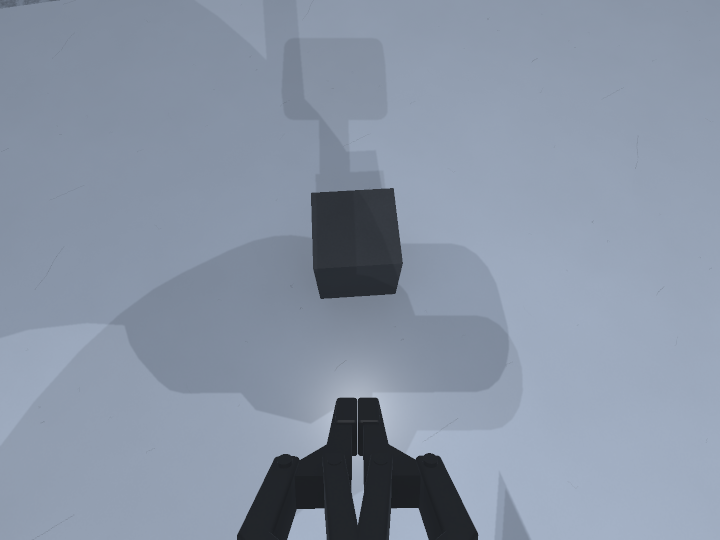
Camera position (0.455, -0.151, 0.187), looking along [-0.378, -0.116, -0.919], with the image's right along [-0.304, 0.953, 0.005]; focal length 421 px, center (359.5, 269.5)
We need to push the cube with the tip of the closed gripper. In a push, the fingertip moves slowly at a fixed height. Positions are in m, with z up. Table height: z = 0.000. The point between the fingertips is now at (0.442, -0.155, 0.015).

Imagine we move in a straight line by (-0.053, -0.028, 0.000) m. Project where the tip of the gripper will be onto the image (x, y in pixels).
(335, 273)

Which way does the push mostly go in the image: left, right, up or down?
up

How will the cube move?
It slides, and turns clockwise by about 10° (seen from above).
